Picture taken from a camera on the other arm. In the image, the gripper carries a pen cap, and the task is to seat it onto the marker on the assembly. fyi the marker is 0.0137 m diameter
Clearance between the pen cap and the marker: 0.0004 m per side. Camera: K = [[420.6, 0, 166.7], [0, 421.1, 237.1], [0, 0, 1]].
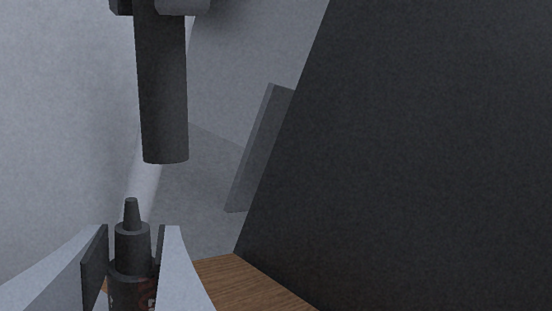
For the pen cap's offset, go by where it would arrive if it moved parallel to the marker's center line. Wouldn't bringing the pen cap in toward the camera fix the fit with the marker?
Yes

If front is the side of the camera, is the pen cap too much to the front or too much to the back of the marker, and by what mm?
Too much to the back, 15.1 mm.

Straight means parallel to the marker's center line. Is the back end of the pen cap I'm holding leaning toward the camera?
No.

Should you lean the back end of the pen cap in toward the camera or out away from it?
toward

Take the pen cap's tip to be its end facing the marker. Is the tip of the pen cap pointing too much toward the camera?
Yes

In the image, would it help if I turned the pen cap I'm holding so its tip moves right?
No

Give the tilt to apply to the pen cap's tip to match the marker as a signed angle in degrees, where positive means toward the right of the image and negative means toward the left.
-3°

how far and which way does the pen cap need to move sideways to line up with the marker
12.4 mm left

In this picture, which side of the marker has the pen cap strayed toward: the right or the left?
It has strayed toward the right.

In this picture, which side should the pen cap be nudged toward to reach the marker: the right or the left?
It should be nudged toward the left.
